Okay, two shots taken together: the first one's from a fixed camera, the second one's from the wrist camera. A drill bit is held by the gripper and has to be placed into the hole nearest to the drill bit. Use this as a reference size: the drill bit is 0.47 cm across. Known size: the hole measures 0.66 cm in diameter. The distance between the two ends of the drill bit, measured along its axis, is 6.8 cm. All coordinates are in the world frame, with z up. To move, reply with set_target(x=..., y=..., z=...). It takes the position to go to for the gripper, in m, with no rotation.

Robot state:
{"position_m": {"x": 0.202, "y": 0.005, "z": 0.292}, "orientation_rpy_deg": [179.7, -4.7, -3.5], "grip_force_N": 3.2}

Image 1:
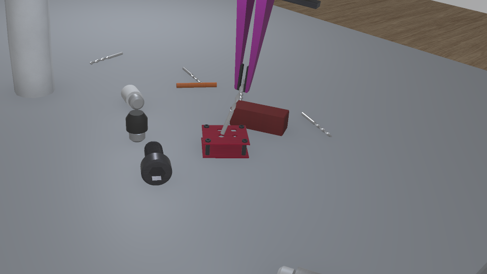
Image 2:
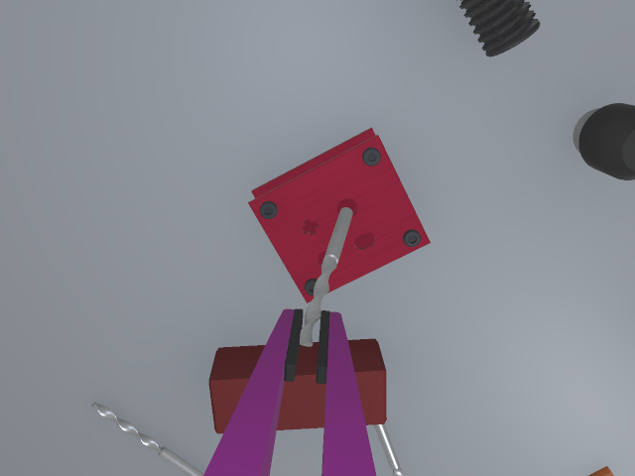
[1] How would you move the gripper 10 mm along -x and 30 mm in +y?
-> set_target(x=0.192, y=0.035, z=0.292)
